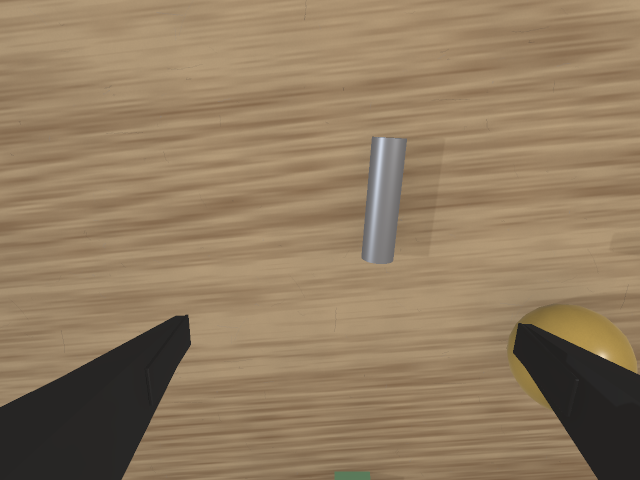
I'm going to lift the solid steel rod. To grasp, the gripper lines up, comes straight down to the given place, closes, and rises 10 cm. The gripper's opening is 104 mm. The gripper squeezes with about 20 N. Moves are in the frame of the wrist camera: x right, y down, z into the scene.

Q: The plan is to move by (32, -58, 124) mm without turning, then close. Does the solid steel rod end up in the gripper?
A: Yes.

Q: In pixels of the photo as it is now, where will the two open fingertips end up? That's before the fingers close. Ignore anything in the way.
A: (304, 195) and (464, 199)

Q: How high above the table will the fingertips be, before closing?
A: 3 mm

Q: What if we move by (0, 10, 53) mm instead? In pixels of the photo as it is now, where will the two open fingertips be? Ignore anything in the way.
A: (229, 324) and (455, 330)

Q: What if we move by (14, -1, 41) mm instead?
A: (255, 303) and (498, 309)

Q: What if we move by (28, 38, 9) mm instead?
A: (281, 435) and (584, 443)

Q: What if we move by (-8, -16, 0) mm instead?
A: (164, 279) and (489, 287)

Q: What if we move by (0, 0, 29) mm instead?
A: (215, 312) and (476, 318)

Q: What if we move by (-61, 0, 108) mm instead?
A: (152, 287) and (322, 291)

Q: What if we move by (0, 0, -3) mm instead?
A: (187, 331) and (519, 339)
